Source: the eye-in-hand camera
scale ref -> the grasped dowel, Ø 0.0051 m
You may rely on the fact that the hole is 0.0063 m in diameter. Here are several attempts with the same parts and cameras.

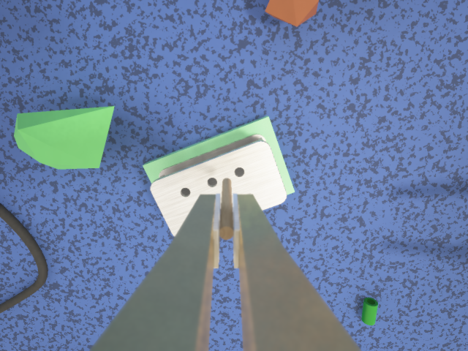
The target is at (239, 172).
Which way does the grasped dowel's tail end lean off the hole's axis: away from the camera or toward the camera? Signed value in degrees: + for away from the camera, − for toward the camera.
-2.5
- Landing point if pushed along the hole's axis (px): (226, 172)

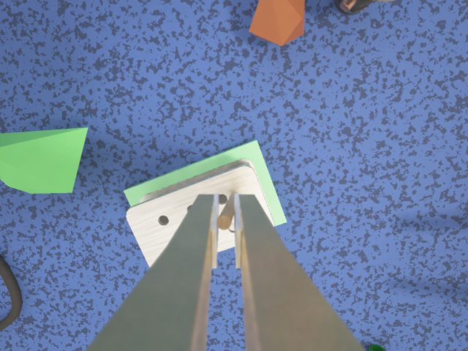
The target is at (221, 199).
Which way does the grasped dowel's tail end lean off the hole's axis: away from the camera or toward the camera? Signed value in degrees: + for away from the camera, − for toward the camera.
-7.5
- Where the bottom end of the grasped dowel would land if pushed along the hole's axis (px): (234, 195)

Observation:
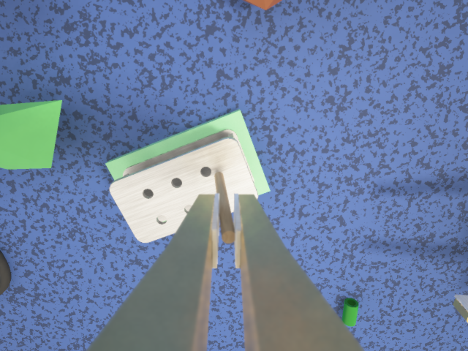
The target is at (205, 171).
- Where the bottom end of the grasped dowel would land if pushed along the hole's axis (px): (219, 172)

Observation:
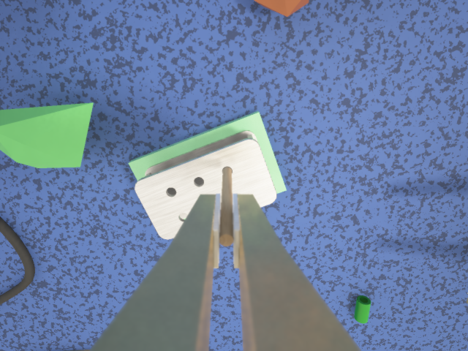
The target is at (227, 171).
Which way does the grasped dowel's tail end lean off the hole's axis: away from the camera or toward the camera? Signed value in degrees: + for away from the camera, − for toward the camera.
3.7
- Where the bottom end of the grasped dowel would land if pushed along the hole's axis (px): (227, 165)
